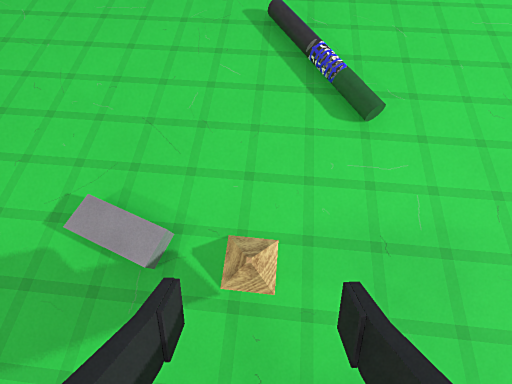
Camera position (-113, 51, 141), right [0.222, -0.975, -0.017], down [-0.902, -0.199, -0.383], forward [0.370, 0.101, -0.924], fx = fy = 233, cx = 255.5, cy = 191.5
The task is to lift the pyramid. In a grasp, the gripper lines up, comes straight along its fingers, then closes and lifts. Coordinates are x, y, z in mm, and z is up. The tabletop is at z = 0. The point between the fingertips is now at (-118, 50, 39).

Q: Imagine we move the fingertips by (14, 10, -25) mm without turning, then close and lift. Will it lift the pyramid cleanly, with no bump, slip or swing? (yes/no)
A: no

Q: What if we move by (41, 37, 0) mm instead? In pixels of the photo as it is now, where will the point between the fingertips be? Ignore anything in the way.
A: (203, 191)

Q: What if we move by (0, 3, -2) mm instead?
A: (253, 301)

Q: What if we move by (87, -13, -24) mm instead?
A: (311, 156)
